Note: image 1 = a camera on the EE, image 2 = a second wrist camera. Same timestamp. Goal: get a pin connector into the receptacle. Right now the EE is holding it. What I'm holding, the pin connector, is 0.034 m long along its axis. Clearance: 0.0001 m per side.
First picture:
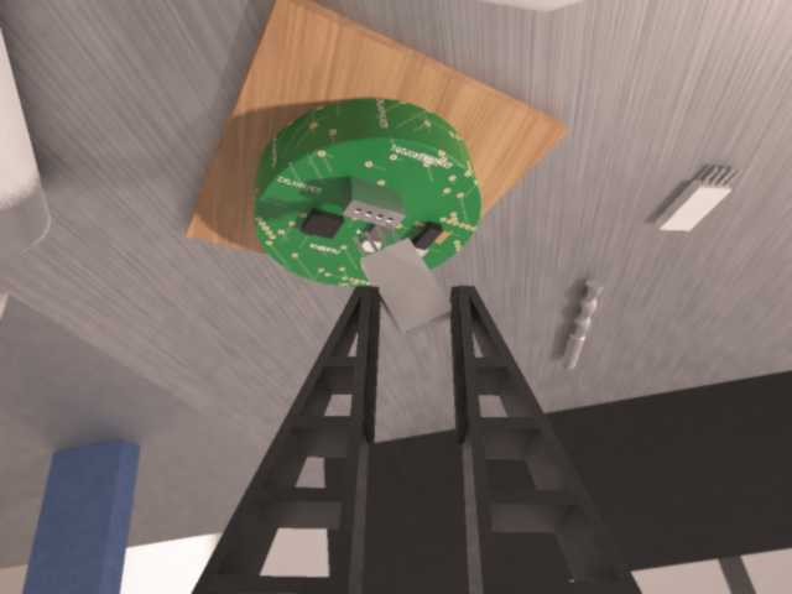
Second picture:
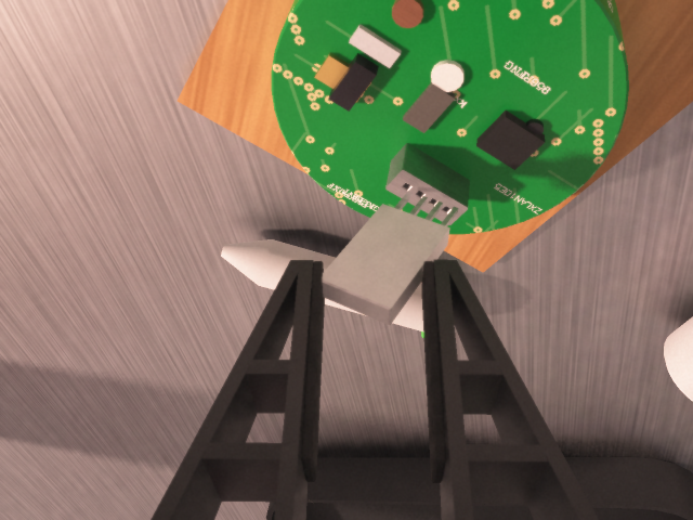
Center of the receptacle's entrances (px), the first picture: x=374, y=215
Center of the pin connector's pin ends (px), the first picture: x=371, y=230
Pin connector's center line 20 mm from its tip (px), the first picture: x=404, y=284
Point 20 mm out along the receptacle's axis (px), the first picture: x=381, y=272
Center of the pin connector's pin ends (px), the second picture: x=432, y=201
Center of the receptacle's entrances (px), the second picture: x=426, y=198
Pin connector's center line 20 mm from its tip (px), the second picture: x=388, y=257
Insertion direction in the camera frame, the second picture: [0.16, -0.72, 0.67]
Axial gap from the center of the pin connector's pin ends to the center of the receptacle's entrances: 3.5 mm
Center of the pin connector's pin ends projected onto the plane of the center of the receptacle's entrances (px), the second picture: x=434, y=190
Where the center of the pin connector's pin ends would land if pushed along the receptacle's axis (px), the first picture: x=370, y=221
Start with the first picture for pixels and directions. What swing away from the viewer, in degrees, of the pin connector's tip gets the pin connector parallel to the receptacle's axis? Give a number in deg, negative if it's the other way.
4
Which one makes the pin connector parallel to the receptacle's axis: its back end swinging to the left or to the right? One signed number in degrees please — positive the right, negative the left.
-21
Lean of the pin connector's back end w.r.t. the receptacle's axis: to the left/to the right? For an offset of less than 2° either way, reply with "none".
Right
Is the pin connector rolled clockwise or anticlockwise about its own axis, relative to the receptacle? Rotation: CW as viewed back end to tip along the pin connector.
Anticlockwise
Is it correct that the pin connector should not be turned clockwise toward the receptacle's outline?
No
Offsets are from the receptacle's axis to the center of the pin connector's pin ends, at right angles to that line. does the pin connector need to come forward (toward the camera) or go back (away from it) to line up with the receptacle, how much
forward, 2.5 mm
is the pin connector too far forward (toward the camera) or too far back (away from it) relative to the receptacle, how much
too far back, 2.5 mm
